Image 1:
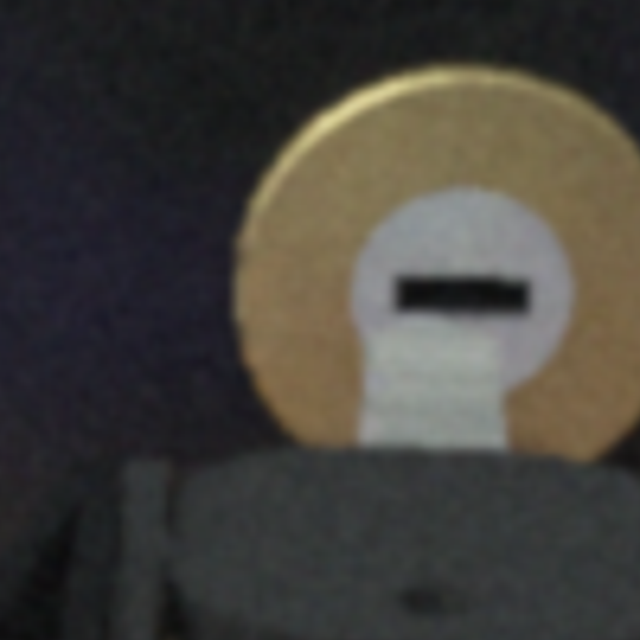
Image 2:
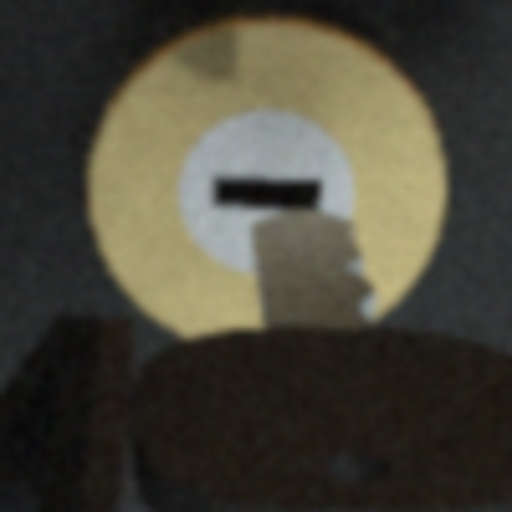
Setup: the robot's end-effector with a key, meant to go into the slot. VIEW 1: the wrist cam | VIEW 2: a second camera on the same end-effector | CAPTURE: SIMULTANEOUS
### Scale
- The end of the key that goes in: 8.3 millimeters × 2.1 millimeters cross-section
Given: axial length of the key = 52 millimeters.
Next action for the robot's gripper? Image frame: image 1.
Swing the key's rear end 2 degrees right, pivoting on its tip. Shift the key 2.7 mm right. Then push it straight in.
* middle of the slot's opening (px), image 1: (462, 295)
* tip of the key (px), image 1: (426, 337)
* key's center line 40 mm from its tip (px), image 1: (435, 581)
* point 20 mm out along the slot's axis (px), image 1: (483, 390)
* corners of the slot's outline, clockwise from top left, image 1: (394, 273), (531, 277), (529, 317), (392, 313)
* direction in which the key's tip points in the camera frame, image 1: [0.04, -0.30, 0.95]
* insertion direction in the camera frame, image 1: [0.00, -0.29, 0.96]
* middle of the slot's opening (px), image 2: (266, 193)
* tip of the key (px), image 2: (302, 221)
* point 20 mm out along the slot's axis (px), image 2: (271, 290)
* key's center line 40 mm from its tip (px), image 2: (349, 446)
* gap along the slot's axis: 7.6 mm
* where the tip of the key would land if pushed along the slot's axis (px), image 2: (299, 187)
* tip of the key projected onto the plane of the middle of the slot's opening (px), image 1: (420, 303)
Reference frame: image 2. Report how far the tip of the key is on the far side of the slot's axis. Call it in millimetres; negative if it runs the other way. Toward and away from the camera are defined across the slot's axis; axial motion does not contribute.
-0.3
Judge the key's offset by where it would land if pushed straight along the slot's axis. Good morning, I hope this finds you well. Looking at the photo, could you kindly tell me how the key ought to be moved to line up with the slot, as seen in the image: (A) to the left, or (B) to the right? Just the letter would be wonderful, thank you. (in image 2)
A
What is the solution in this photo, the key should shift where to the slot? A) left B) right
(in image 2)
A
